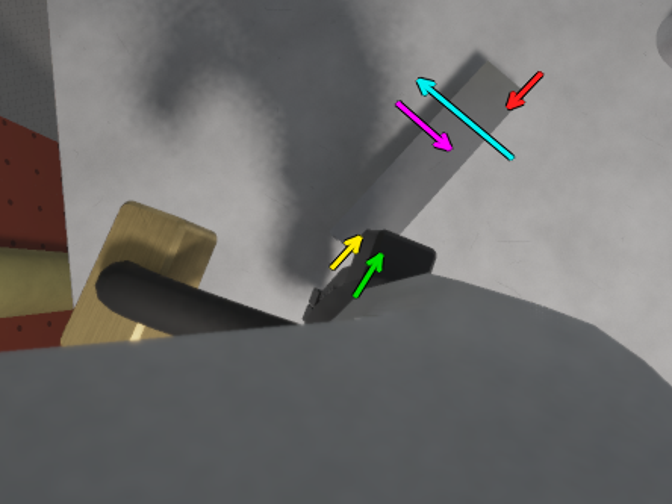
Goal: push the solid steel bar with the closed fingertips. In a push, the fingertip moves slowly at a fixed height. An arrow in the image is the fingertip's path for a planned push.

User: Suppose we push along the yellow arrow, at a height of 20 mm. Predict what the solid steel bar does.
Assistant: It slides along with almost no turn.
